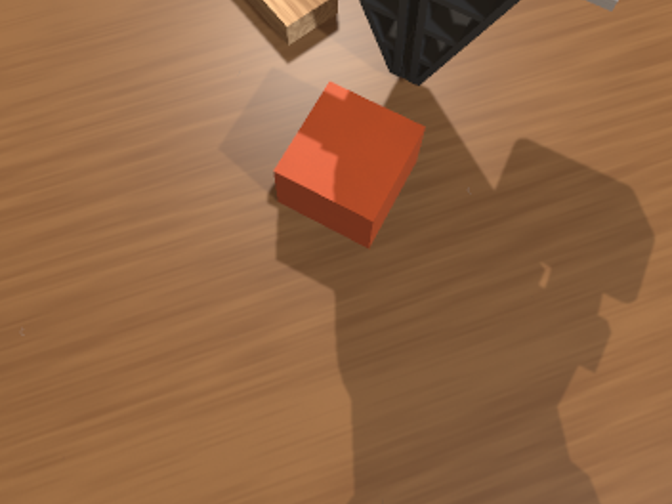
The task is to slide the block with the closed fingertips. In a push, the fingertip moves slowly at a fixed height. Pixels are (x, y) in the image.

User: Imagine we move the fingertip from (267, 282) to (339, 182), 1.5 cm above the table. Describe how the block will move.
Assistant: It slides along with almost no turn.
